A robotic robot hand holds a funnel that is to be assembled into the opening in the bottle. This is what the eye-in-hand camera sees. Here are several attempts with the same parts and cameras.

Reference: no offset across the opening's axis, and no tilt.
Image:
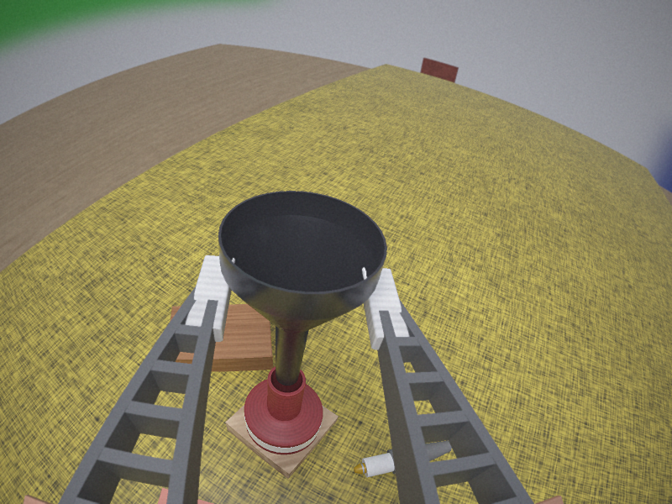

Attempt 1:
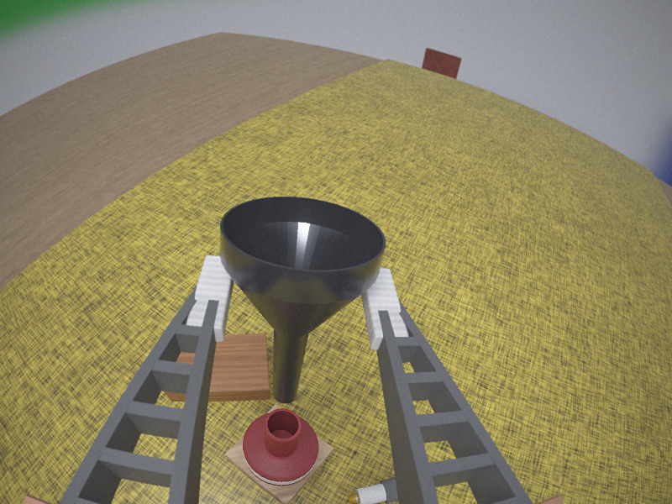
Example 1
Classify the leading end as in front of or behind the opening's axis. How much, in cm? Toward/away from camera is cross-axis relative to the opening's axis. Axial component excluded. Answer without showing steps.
0.6 cm behind

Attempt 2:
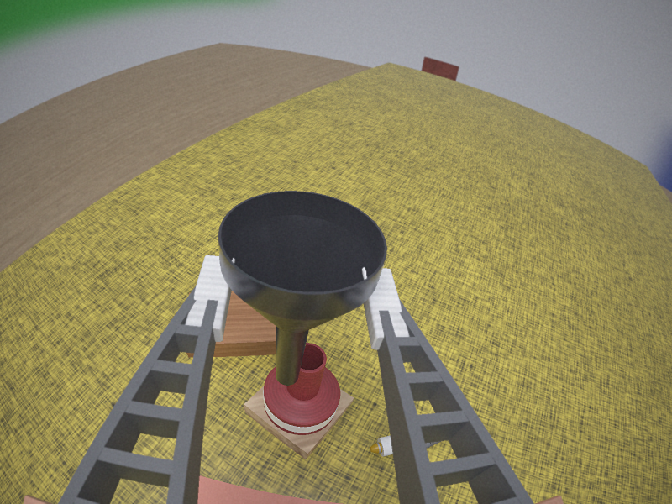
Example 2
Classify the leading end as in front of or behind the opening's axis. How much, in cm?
1.3 cm in front

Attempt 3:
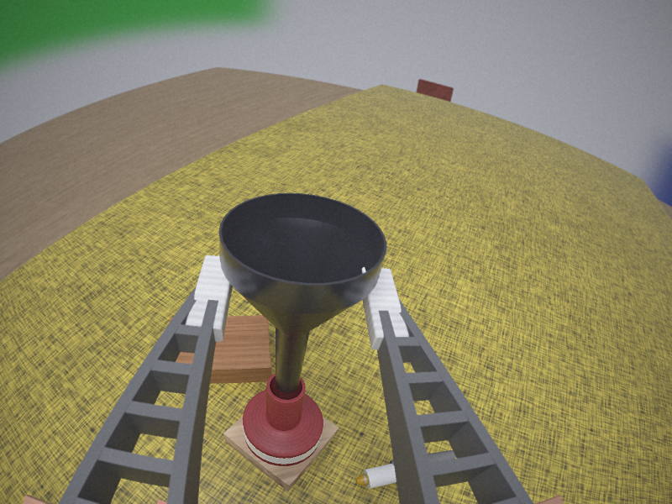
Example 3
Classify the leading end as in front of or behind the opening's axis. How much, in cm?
0.0 cm

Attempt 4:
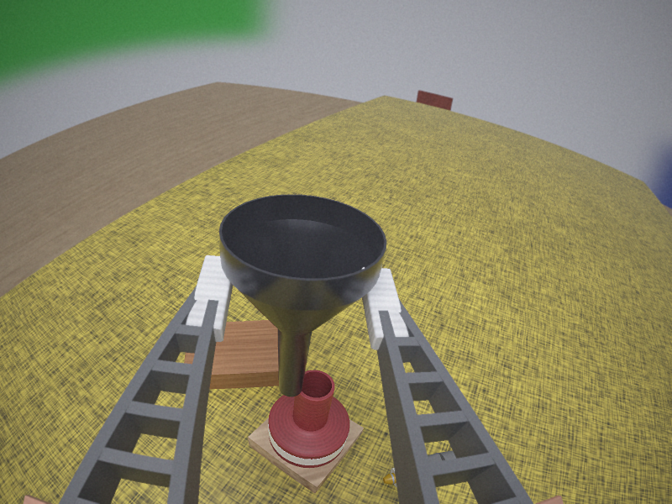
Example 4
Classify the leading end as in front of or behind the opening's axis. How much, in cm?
0.4 cm in front

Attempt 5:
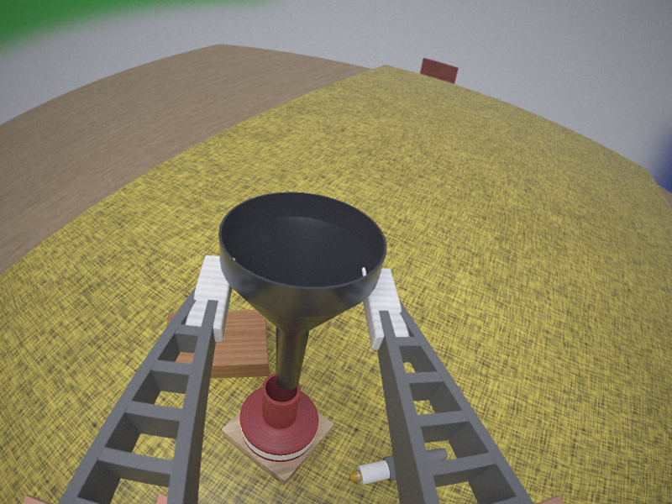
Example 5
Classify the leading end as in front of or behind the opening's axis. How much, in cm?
0.1 cm behind

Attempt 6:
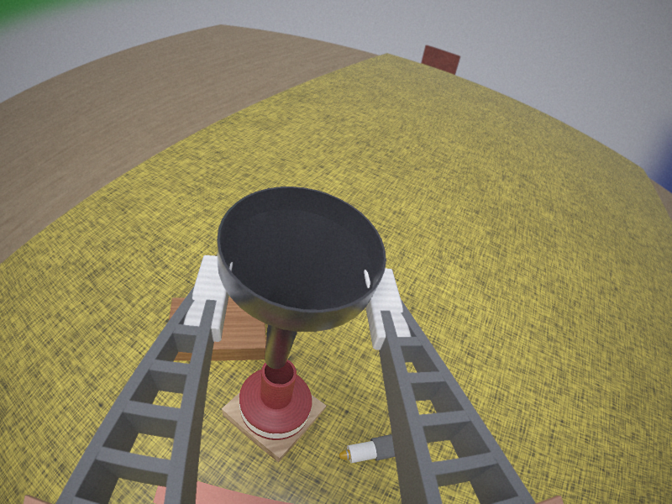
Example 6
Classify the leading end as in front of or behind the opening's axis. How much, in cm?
0.1 cm in front
